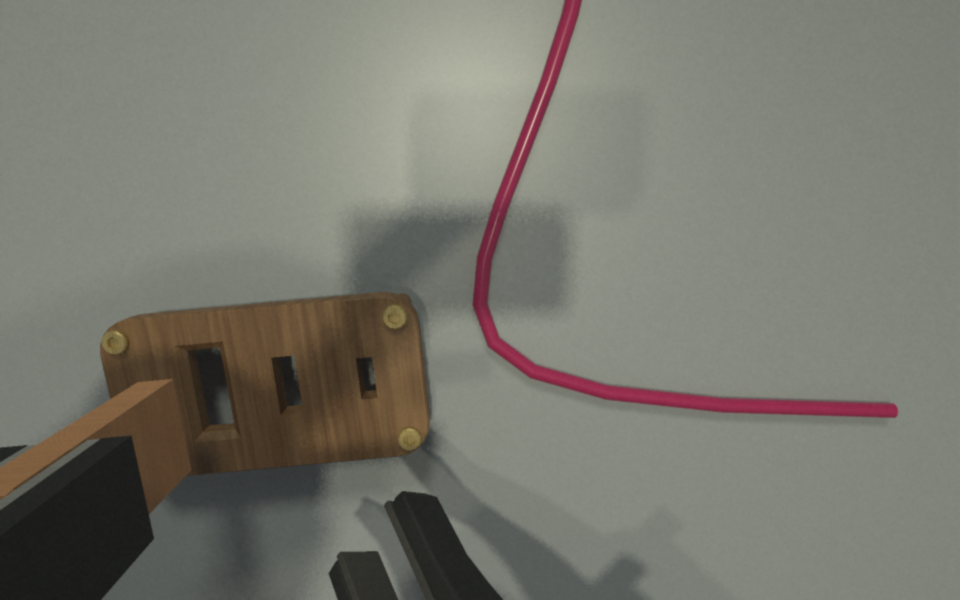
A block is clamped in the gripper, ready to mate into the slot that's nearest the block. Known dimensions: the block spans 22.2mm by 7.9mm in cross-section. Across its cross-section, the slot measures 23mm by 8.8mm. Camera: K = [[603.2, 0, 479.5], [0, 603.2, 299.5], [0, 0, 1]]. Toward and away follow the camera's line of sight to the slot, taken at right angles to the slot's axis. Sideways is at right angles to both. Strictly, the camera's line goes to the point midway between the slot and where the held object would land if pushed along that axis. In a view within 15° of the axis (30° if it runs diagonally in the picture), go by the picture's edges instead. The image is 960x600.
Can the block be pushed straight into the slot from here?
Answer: Yes. It's lined up and straight, so slide it straight in.
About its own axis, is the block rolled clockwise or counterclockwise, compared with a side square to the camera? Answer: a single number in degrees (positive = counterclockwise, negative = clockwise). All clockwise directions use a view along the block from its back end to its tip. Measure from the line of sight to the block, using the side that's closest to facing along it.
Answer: -34
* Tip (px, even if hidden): (166, 425)
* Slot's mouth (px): (208, 392)
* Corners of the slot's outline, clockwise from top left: (183, 352), (217, 349), (232, 432), (199, 435)
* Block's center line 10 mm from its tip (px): (143, 444)
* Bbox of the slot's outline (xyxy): [183, 349, 232, 435]
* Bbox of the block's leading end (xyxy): [143, 381, 189, 468]
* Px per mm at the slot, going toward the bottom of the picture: 3.9
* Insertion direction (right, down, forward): [-0.02, -0.20, 0.98]
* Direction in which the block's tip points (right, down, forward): [-0.02, -0.20, 0.98]
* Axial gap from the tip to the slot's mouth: 21.7 mm
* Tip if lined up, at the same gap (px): (167, 426)
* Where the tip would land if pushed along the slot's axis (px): (207, 392)
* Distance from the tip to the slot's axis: 0.3 mm
